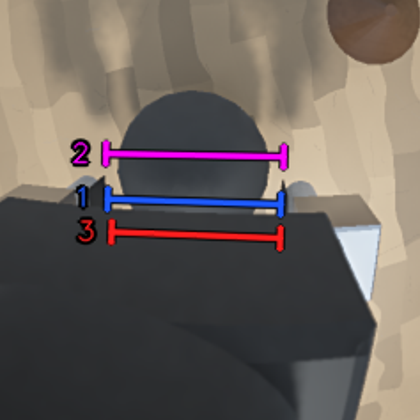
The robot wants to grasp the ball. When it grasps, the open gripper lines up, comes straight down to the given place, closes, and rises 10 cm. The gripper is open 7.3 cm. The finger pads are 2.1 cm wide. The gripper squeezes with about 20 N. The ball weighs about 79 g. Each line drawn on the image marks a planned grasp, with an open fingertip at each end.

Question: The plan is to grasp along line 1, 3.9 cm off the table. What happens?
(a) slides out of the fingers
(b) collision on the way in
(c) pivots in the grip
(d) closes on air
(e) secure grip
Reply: e
